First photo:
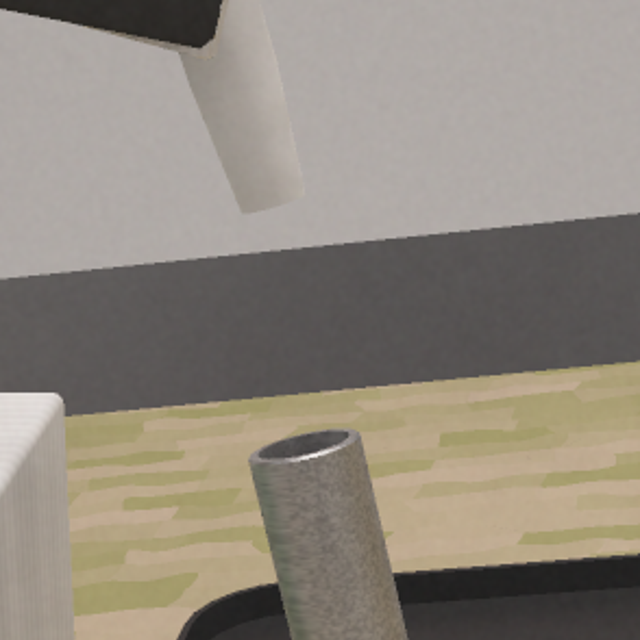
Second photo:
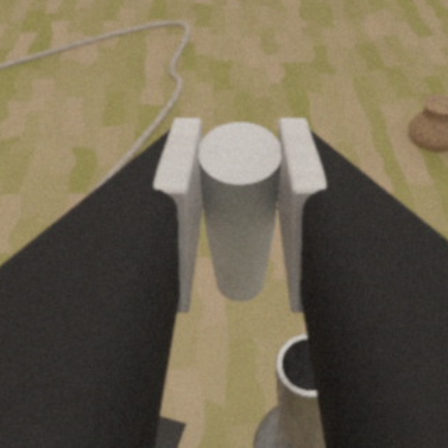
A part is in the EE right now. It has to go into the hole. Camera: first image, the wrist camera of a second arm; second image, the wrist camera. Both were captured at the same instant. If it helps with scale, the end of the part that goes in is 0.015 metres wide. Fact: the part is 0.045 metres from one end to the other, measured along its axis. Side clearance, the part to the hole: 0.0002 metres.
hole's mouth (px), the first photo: [303, 444]
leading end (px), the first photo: [273, 203]
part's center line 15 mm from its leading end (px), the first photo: [246, 117]
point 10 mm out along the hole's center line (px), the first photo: [289, 386]
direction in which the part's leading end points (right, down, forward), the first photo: [0.28, 0.93, 0.23]
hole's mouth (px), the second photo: [310, 364]
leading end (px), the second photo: [240, 280]
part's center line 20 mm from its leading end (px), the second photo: [240, 229]
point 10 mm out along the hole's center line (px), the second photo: [310, 344]
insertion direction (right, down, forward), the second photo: [0.06, 0.75, 0.66]
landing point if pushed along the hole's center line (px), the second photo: [248, 364]
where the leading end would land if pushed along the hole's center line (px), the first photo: [324, 420]
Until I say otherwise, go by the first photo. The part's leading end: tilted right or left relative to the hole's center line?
right
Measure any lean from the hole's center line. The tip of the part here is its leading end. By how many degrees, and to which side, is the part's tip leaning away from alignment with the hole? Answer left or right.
4 degrees, right
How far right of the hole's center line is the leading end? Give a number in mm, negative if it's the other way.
4
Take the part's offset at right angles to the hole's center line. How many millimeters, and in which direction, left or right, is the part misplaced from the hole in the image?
4 mm, right
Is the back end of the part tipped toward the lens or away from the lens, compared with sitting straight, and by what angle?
Toward the lens, 2°
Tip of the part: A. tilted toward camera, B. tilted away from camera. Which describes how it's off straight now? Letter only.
B
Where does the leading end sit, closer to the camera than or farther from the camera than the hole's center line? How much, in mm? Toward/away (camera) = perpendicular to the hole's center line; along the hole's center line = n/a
16 mm farther
